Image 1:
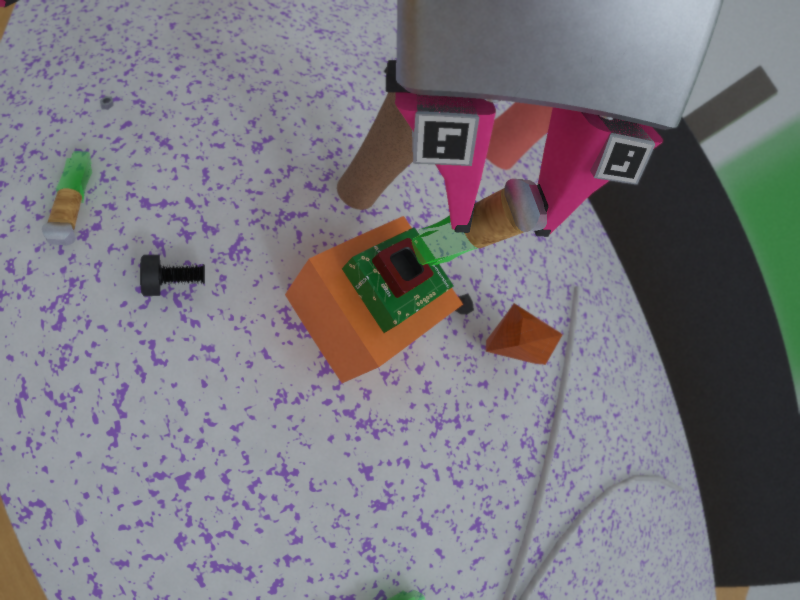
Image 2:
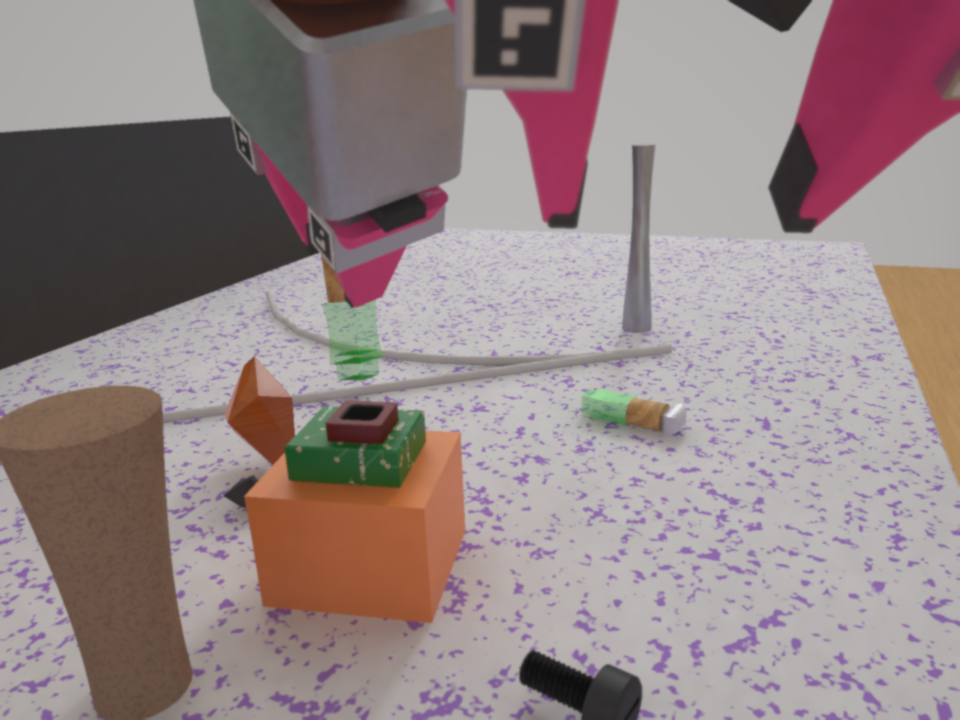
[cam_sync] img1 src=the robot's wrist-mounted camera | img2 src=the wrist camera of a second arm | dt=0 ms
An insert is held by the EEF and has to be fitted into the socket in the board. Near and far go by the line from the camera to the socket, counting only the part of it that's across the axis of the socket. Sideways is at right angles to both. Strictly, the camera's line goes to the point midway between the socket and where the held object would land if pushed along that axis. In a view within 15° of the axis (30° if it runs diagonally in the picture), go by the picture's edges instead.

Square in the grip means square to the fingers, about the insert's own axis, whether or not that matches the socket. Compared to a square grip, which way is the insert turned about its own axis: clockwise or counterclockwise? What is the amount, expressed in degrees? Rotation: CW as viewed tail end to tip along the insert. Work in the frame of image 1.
counterclockwise, 25°
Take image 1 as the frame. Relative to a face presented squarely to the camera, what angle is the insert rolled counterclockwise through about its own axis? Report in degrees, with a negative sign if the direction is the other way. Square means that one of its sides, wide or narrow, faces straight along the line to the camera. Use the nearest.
-9
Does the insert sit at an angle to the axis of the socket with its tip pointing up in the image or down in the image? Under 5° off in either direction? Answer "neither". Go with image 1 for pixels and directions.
up
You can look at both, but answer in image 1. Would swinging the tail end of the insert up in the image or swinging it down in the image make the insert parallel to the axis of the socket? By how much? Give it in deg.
up, 11°
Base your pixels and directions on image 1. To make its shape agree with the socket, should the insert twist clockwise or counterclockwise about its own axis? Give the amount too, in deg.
counterclockwise, 12°
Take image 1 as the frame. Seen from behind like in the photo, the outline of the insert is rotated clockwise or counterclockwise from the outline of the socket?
clockwise
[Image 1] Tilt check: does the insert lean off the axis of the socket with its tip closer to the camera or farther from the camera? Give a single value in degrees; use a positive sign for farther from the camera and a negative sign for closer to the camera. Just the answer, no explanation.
-4
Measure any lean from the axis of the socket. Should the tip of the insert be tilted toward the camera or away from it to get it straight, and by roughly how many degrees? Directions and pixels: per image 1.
Away from the camera, 4°
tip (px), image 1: (423, 250)
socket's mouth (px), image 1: (407, 263)
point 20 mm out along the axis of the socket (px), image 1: (429, 245)
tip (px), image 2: (358, 377)
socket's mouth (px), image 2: (362, 412)
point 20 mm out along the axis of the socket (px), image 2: (357, 365)
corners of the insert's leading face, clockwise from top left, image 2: (337, 380), (354, 374), (380, 374), (363, 380)
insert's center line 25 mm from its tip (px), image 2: (351, 314)
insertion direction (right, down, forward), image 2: [0.04, 0.94, 0.34]
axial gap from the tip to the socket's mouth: 14.8 mm
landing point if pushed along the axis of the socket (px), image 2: (362, 412)
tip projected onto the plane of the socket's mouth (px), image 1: (407, 263)
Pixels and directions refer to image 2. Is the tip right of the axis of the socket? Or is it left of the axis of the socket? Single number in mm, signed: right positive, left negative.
0.0
